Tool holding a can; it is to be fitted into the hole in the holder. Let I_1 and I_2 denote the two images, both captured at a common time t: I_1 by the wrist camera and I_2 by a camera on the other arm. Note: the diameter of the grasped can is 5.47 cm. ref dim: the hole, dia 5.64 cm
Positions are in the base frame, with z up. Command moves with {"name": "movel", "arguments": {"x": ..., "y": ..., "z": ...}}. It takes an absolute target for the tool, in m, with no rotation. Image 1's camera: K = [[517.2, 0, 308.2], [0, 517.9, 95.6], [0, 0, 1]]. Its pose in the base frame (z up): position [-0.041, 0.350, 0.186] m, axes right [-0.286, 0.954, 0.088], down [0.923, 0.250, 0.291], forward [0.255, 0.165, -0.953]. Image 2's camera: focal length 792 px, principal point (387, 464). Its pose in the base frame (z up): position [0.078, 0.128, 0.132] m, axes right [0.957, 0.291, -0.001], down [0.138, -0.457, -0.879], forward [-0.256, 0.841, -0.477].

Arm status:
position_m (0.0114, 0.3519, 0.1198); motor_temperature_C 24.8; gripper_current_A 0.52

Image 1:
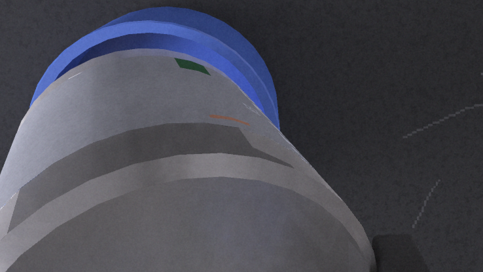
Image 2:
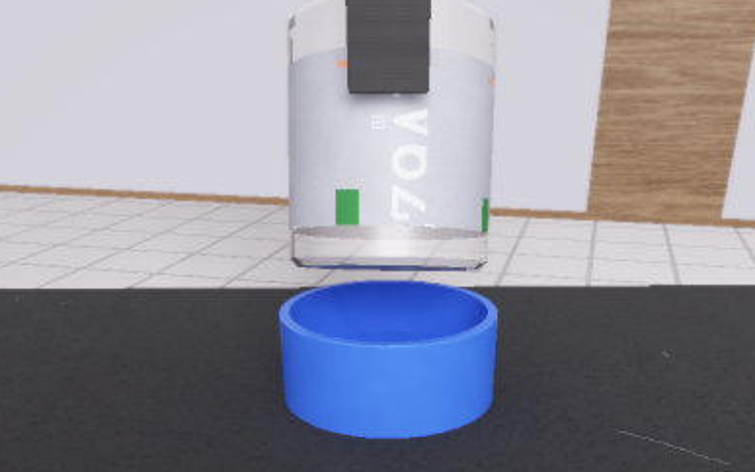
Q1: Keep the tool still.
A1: {"name": "movel", "arguments": {"x": 0.0114, "y": 0.3519, "z": 0.1198}}
